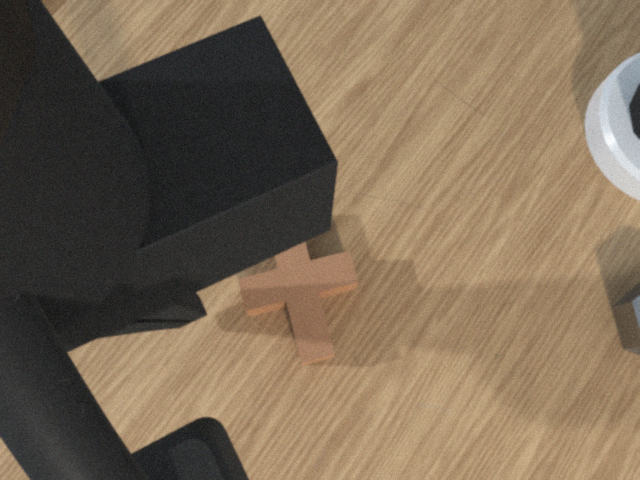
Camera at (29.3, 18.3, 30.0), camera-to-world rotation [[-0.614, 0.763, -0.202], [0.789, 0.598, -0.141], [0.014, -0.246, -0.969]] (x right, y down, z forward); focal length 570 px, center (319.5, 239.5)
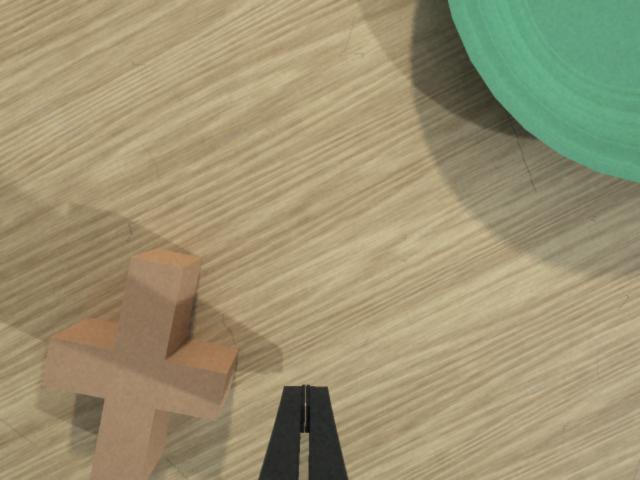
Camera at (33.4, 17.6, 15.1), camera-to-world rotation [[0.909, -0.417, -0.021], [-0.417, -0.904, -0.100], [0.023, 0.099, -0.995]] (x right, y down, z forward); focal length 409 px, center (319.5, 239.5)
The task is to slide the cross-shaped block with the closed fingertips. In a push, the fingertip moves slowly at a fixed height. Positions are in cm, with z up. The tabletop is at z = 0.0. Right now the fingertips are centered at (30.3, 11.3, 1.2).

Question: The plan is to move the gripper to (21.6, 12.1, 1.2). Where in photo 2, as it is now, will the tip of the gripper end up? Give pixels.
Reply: (77, 478)

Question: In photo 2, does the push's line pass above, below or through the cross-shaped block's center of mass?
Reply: Below it

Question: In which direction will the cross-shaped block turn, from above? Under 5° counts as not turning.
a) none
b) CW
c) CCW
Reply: b
